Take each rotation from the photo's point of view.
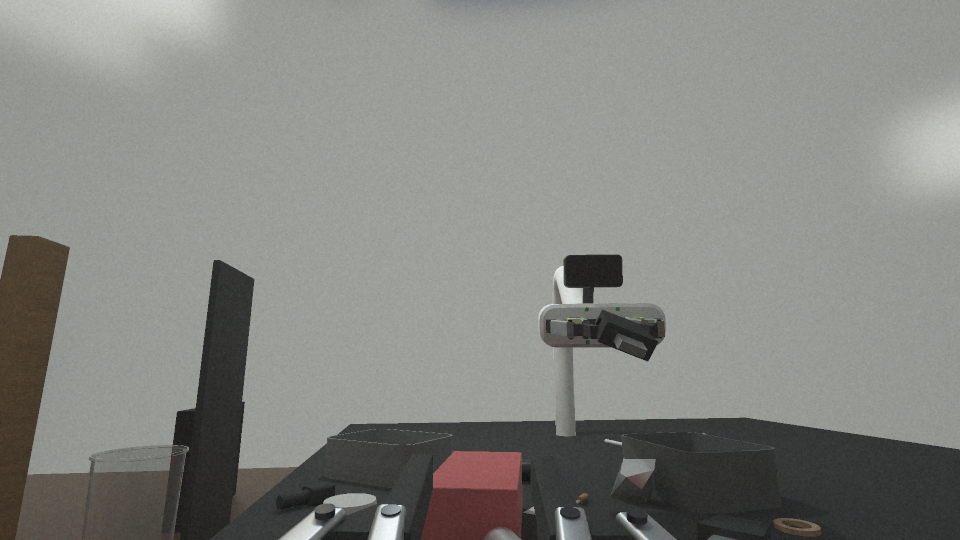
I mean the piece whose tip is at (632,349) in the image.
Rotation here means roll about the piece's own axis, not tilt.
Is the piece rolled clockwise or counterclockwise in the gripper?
clockwise
